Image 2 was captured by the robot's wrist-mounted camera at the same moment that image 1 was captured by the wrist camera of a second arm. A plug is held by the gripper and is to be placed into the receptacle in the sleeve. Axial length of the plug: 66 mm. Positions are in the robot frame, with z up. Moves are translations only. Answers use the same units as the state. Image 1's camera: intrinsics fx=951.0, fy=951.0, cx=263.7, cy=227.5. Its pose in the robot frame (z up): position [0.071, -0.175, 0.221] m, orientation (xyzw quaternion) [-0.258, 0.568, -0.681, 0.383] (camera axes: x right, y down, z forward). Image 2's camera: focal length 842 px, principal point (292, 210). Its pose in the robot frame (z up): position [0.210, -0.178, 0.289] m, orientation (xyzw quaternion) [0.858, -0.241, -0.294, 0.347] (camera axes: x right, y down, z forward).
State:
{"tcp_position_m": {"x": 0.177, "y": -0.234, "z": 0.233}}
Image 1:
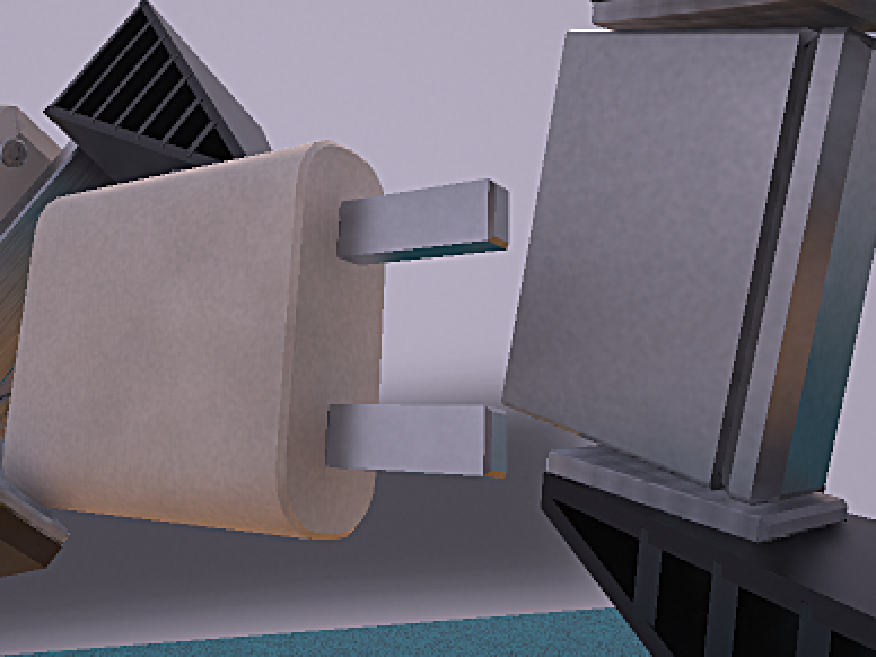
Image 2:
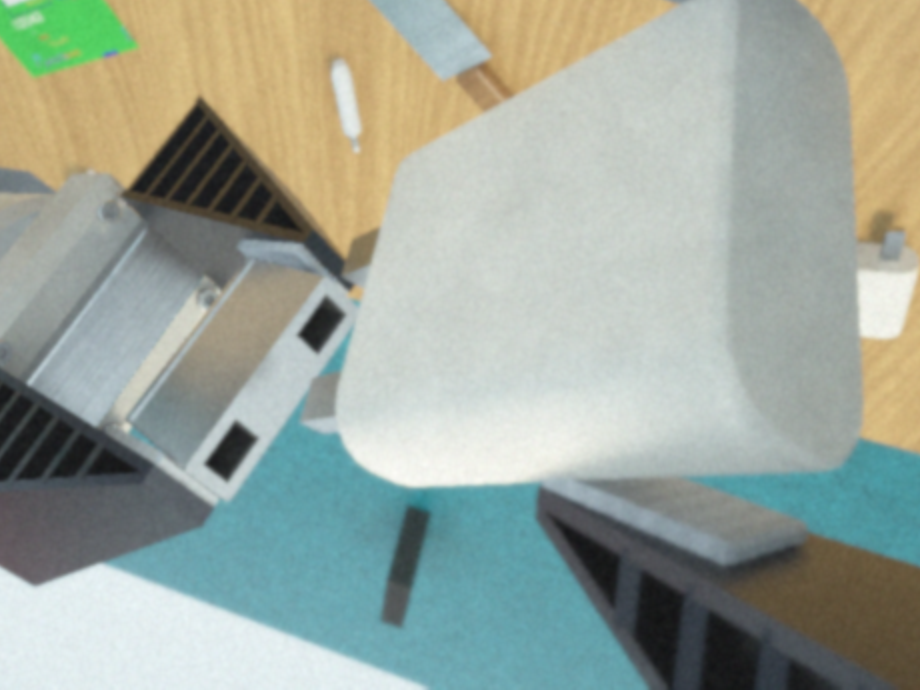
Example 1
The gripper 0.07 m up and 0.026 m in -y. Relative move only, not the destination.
{"x": 0.000, "y": -0.026, "z": 0.070}
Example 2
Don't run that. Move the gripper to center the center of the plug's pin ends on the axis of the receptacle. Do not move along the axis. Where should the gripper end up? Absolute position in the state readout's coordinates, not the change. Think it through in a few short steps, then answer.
Now at {"x": 0.177, "y": -0.234, "z": 0.233}
Move by {"x": -0.004, "y": -0.001, "z": 0.010}
x: 0.177 - 0.004 = 0.173
y: -0.234 - 0.001 = -0.235
z: 0.233 + 0.010 = 0.243
Answer: {"x": 0.173, "y": -0.235, "z": 0.243}
